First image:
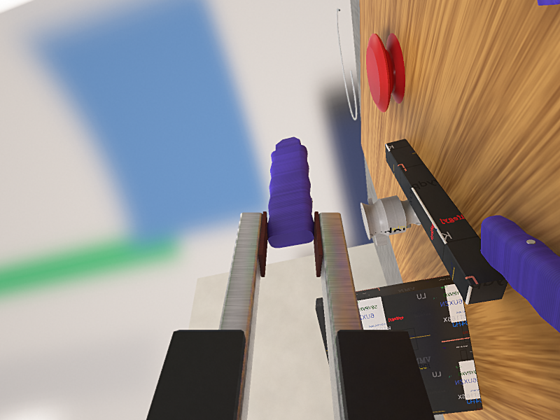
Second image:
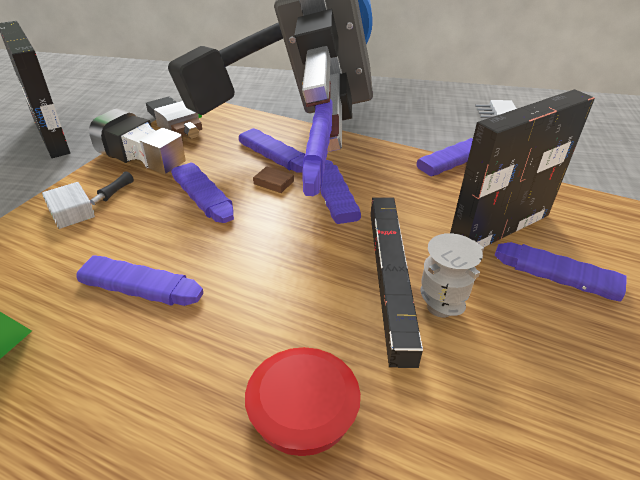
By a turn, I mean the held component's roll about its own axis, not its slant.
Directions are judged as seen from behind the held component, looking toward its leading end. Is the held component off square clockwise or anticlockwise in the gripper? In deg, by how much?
anticlockwise, 15°

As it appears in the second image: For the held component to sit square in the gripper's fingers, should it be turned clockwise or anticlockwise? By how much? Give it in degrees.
anticlockwise, 15°

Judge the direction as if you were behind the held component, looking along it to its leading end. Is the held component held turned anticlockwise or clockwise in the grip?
anticlockwise

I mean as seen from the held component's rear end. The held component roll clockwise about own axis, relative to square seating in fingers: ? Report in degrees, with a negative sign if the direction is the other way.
-15
